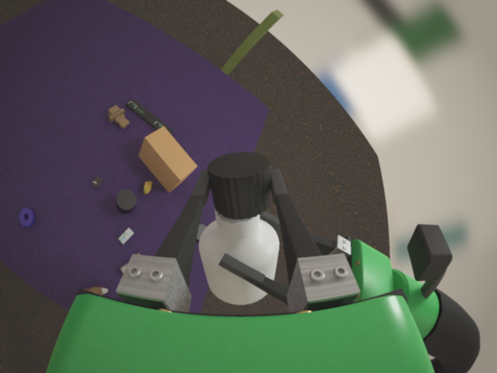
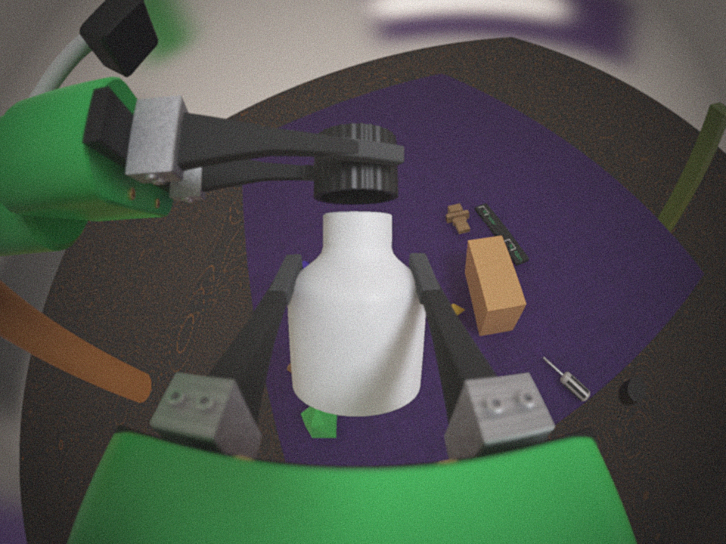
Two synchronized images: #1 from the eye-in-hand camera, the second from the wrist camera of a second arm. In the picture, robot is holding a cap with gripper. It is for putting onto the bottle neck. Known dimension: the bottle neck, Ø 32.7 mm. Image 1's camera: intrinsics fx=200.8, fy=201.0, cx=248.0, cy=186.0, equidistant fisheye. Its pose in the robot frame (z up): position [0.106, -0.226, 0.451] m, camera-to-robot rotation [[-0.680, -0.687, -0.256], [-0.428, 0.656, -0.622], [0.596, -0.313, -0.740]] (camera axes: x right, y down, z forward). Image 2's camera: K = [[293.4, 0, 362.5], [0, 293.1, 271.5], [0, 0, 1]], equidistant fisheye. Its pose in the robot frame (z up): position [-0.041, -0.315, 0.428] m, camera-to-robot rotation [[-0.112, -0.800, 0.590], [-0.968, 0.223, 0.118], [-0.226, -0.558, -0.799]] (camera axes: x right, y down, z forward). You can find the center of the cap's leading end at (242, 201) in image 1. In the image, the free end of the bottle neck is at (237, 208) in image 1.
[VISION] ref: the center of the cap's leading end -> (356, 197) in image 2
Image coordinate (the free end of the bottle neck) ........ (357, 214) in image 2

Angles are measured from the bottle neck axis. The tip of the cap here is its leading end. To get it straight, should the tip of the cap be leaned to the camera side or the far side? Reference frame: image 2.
Lean it 4° to the far side.

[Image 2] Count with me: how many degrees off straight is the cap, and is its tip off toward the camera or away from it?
4 degrees, toward the camera.

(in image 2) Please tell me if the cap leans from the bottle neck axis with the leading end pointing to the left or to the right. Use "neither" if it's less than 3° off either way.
neither

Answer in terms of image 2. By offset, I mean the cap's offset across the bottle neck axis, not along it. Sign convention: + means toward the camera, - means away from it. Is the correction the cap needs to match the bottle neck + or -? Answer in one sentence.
The correction is -.

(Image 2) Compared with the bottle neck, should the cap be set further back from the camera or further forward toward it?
Further back
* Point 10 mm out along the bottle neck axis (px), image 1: (236, 196)
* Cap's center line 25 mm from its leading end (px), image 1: (238, 168)
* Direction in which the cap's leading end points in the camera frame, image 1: [0.07, 0.86, 0.51]
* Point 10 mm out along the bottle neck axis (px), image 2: (357, 194)
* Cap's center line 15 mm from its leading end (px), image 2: (355, 167)
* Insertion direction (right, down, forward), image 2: [-0.01, 0.99, 0.12]
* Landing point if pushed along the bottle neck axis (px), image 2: (355, 213)
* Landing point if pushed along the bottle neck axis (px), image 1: (242, 210)

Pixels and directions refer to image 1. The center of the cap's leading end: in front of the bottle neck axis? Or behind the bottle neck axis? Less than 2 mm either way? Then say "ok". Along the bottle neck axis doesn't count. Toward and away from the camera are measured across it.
In front

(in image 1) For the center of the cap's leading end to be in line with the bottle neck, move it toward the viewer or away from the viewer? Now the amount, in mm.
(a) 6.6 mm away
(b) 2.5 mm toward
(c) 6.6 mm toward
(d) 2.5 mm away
d
